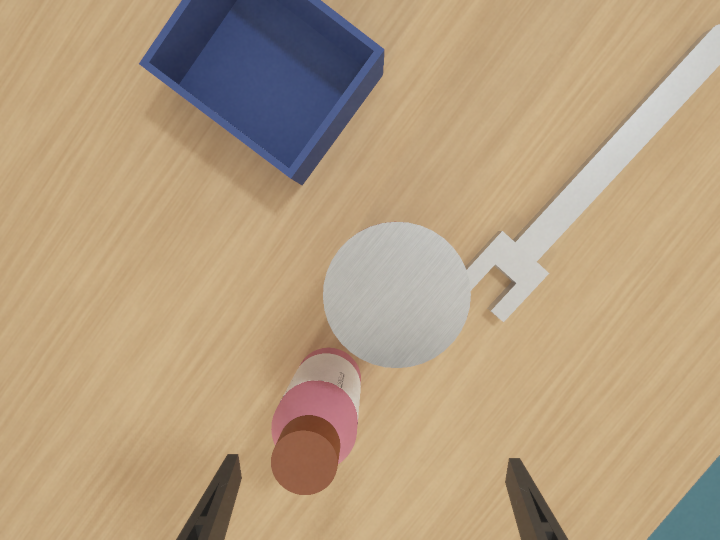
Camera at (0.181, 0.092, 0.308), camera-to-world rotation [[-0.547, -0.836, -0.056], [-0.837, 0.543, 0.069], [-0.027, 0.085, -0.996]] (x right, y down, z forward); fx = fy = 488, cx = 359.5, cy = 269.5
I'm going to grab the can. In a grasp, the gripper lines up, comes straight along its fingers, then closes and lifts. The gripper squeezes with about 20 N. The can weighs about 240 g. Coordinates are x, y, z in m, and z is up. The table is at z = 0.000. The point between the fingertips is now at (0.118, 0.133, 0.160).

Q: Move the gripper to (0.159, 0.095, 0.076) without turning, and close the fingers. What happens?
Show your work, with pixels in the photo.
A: Open fingertips: (305, 269) and (481, 270)
Their height above the table: 0.076 m
Way in: clear.
The fingers overlap it by 0.064 m from their tips.
Width at the pads: 0.052 m
Once gripped, the pads press on it head-on.
Weight: about 240 g
Center of mass: (390, 277)
The pads can hold that.
Answer: It's held firmly, and lifts cleanly.
